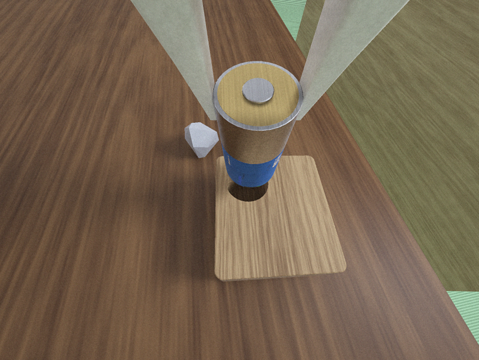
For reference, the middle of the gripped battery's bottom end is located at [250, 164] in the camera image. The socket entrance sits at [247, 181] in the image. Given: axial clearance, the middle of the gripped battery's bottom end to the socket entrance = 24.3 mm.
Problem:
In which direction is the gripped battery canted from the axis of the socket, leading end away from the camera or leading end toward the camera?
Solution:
away
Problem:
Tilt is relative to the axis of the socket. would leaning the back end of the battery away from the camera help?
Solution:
yes
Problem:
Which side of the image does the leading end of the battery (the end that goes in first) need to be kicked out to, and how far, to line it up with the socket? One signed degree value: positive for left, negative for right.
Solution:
2°
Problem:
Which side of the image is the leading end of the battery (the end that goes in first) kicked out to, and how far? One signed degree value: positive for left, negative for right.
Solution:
-2°
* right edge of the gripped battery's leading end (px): [274, 168]
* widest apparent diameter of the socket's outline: 43 px
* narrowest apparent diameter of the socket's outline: 37 px
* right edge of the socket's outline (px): [268, 185]
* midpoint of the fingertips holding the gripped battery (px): [255, 113]
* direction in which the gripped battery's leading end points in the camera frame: [0.00, 0.37, 0.93]
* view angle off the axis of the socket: 29 deg
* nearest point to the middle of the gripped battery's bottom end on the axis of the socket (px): [250, 164]
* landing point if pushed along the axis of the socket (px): [247, 181]
